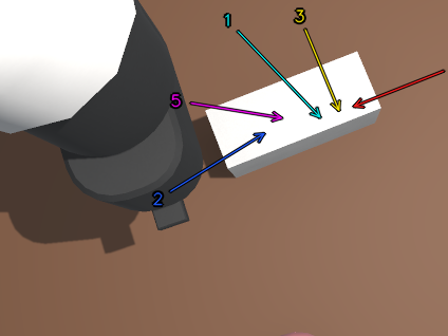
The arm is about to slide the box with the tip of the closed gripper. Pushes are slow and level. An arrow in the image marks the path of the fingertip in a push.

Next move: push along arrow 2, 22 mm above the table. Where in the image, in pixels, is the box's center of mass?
(294, 117)

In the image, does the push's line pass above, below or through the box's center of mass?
Through it

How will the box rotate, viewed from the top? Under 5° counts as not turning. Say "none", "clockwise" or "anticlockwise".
none
